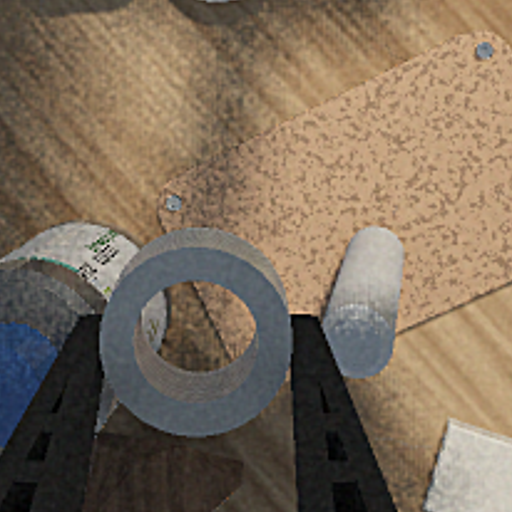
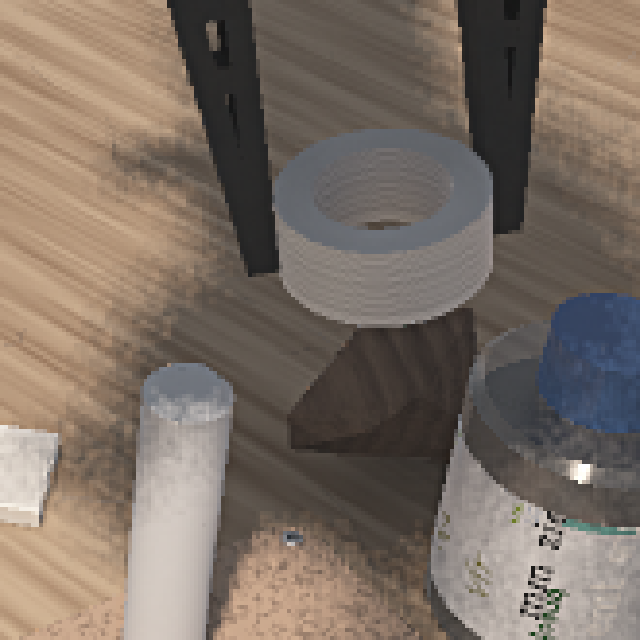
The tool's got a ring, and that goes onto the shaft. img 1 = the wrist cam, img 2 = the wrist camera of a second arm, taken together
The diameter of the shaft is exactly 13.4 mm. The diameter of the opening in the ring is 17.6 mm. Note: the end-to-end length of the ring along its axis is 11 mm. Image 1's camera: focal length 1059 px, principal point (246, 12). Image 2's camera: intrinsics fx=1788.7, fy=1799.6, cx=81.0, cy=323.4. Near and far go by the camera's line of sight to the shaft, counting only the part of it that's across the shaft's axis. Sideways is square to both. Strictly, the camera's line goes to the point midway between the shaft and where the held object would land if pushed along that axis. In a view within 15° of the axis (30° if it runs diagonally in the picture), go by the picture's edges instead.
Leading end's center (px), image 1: (199, 315)
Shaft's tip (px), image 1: (355, 345)
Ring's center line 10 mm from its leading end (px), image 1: (196, 338)
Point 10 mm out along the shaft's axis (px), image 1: (350, 366)
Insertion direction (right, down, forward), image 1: [0.18, -0.04, 0.98]
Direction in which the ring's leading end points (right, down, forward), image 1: [0.00, -0.04, 1.00]
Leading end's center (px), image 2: (384, 261)
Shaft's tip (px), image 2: (188, 382)
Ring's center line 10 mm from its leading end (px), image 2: (382, 197)
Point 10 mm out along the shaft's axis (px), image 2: (194, 328)
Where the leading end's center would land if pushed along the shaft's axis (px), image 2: (352, 445)
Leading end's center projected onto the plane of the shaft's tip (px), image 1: (238, 259)
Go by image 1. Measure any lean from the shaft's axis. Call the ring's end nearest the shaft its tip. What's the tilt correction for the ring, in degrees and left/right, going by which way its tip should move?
10° right
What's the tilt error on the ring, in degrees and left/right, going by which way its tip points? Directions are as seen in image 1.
10° left
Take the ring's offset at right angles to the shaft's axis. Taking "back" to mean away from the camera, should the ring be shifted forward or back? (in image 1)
back
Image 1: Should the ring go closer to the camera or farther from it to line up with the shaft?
Farther
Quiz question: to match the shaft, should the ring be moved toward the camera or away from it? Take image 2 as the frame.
Away from it
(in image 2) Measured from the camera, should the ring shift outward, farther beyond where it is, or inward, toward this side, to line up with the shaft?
Outward
